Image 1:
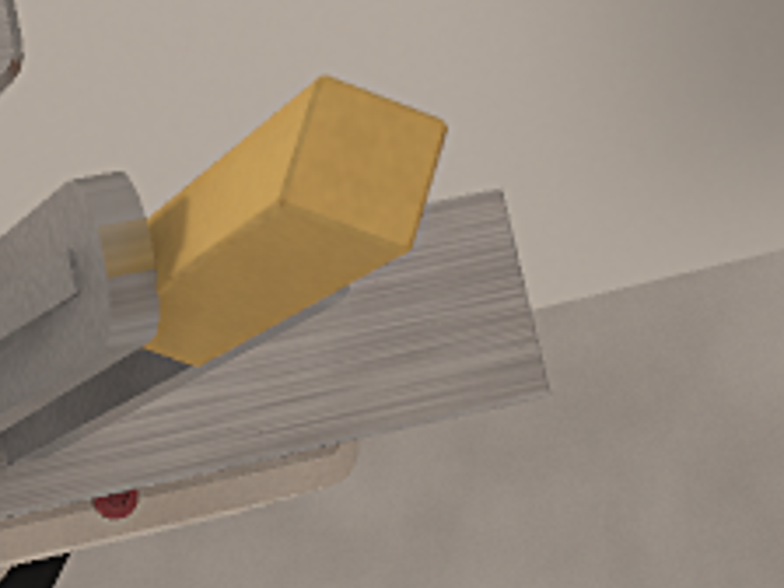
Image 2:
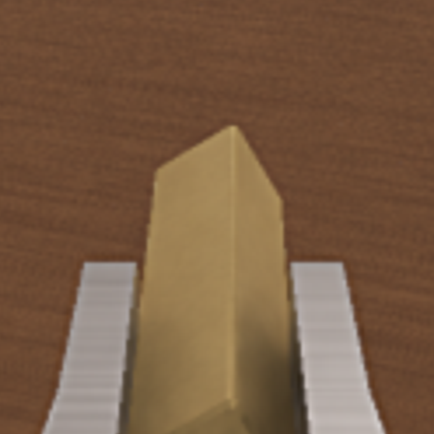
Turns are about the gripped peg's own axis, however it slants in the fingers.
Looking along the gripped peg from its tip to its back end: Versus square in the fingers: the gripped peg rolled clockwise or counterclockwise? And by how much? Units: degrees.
Clockwise, 31 deg
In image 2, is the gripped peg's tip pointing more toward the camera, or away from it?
Away
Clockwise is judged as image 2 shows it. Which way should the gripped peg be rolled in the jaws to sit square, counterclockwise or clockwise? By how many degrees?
Clockwise, 31 deg
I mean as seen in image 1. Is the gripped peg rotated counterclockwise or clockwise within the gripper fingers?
Clockwise
